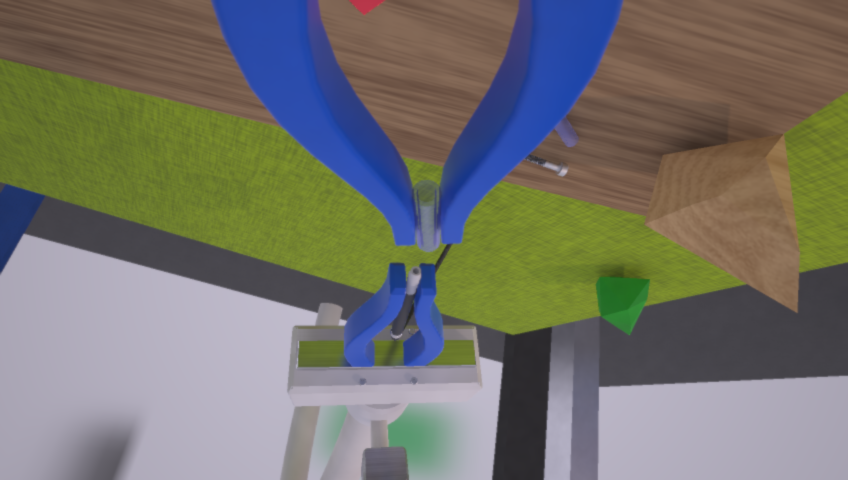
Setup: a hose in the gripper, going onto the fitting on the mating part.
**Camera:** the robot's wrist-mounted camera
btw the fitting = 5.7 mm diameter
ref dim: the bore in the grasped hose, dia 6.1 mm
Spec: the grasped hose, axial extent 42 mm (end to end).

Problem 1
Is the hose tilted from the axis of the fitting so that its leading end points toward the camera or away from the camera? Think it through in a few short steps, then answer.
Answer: Leading end at [428, 241]
30 mm back along its center line: [427, 209]
If it were straight, that would be at [443, 197]
The difference has a component of 14.9 px toward the camera
At about 2.47 px/mm, that's 14.9 / 2.47 = 6.0 mm
Its back end leans asin(6.0 / 30) = 12° that way, so its leading end points away from the camera
Answer: away
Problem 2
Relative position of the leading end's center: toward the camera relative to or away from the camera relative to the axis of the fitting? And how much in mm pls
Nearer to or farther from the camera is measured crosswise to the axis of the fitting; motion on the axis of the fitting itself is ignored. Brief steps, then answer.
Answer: Leading end at [428, 241], fitting at [416, 270]
Gap along the axis ≈ 23.3 mm
Pushed straight on, it lands at [419, 267]
Its miss has a component of 4.2 px away from the camera
Scale that way ≈ 2.07 px/mm
Offset = 4.2 / 2.07 = 2.0 mm
Answer: away, 2.0 mm
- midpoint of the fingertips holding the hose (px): [427, 225]
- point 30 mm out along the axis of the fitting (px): [427, 236]
